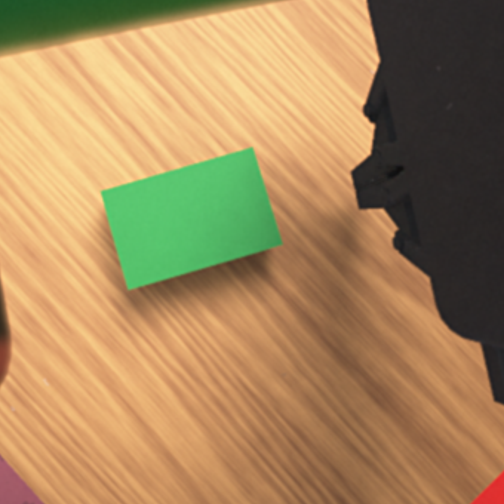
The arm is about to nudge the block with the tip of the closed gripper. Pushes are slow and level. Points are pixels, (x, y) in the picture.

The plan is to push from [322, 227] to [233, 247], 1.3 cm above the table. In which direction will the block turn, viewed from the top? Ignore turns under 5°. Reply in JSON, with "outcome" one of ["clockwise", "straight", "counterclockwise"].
{"outcome": "clockwise"}
